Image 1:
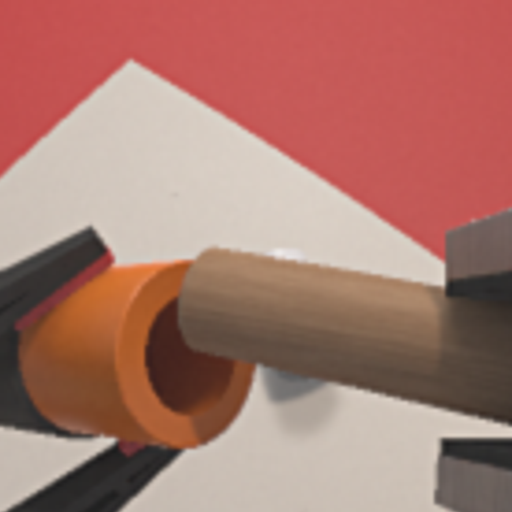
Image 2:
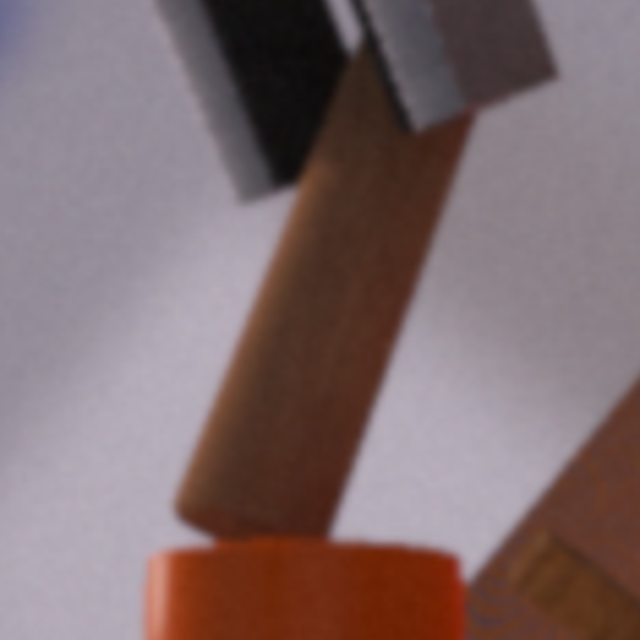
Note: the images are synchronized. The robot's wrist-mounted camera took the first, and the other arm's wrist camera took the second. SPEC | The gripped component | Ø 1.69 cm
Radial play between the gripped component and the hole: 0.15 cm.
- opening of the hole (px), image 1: [192, 354]
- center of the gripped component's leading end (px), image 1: [204, 298]
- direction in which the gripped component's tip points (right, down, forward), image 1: [-0.77, -0.20, 0.61]
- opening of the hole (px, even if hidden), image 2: [305, 559]
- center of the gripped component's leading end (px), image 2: [244, 540]
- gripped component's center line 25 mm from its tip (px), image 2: [322, 330]
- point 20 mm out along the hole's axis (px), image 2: [305, 365]
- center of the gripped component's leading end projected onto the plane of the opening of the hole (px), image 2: [243, 567]
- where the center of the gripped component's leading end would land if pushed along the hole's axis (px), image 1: [192, 298]
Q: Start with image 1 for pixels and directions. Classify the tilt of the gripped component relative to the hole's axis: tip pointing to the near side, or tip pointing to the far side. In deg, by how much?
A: 16.9° to the near side
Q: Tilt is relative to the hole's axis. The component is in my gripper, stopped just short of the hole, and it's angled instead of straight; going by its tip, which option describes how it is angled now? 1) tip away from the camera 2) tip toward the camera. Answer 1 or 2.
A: 2
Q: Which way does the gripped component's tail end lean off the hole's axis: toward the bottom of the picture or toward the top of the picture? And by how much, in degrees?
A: 10.6° down
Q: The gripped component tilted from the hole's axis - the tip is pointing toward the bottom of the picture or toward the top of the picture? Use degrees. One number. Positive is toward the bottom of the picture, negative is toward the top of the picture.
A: -10.6
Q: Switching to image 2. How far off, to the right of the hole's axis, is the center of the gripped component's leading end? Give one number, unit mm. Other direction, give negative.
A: -6.2
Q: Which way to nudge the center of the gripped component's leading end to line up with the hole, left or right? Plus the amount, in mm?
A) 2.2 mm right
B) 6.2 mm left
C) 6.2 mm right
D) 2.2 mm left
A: C
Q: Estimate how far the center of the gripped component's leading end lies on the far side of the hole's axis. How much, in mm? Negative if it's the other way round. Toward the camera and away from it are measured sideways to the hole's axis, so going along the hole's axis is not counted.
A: 6.6
